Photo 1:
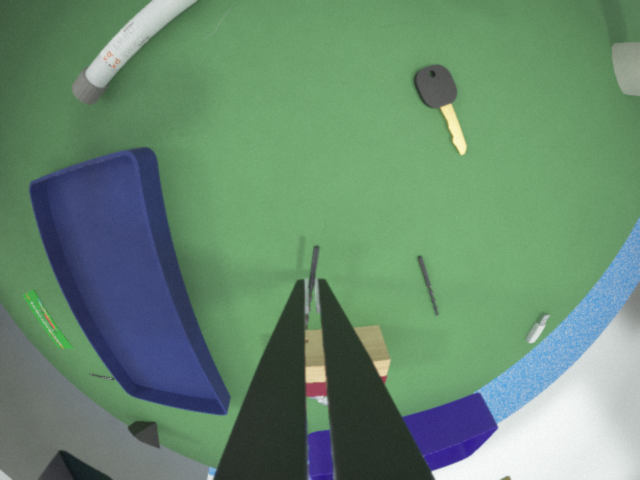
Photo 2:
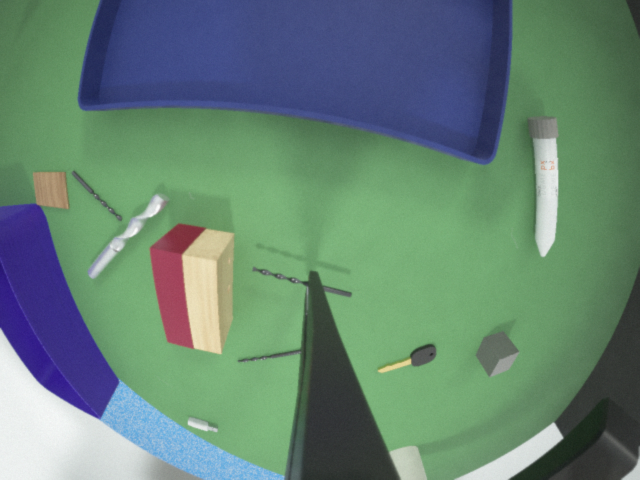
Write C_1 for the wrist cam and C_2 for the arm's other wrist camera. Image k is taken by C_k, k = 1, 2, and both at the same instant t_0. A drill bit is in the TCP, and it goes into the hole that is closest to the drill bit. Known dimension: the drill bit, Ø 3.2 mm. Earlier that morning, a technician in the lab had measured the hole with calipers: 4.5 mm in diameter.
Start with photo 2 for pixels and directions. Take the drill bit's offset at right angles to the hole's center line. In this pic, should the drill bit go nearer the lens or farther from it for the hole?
Farther
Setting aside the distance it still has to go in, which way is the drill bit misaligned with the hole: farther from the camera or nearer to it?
Nearer
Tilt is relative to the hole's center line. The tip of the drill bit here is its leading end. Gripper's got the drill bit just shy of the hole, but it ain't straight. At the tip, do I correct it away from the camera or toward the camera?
Away
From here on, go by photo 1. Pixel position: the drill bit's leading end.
(305, 328)
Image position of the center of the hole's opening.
(305, 340)
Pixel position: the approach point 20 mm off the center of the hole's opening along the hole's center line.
(304, 318)
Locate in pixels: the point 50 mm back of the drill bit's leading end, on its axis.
(315, 257)
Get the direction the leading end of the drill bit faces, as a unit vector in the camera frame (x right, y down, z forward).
[-0.13, 0.92, 0.37]
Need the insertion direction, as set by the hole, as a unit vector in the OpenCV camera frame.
[0.02, 0.92, 0.38]
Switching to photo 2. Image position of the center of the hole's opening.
(228, 261)
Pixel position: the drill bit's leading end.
(252, 268)
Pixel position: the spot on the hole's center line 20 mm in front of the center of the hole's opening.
(264, 267)
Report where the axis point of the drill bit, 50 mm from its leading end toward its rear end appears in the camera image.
(340, 292)
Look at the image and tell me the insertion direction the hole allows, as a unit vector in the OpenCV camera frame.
[-0.98, -0.15, -0.11]
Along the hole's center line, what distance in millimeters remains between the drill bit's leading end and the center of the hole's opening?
13.9 mm
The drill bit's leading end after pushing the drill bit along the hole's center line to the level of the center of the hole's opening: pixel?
(227, 264)
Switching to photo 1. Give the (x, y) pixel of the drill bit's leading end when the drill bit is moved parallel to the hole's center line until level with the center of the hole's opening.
(306, 343)
